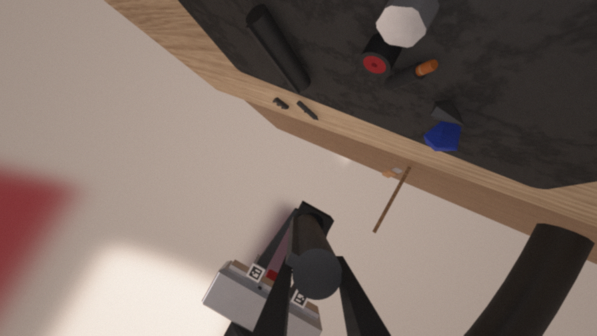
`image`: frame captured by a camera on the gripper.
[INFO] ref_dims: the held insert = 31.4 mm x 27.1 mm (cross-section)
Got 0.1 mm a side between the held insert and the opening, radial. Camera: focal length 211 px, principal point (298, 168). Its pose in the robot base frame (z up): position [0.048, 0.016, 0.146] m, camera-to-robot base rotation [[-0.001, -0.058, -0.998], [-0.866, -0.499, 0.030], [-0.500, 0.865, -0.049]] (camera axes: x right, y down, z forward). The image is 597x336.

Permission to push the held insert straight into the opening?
Not yet. Move the held insert 0.68 cm right. Then slide it straight in.

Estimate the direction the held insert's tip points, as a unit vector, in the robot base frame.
[-1.00, 0.01, 0.01]

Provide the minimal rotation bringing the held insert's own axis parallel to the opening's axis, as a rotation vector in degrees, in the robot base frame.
[0, -2, 1]

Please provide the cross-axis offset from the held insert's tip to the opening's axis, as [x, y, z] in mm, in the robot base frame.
[0.1, -6.1, -3.0]

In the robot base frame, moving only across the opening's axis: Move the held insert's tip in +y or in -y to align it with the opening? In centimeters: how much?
-y, 0.61 cm

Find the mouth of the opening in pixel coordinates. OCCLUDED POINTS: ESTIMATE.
(311, 224)

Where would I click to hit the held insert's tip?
(306, 226)

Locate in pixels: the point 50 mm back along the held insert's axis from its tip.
(309, 239)

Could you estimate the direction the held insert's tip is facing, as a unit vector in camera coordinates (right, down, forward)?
[-0.01, 0.06, 1.00]

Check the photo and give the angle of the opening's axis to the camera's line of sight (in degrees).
13°

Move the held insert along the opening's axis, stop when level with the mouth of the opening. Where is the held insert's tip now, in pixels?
(305, 224)

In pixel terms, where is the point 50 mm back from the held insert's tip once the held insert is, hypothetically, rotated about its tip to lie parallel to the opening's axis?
(307, 240)
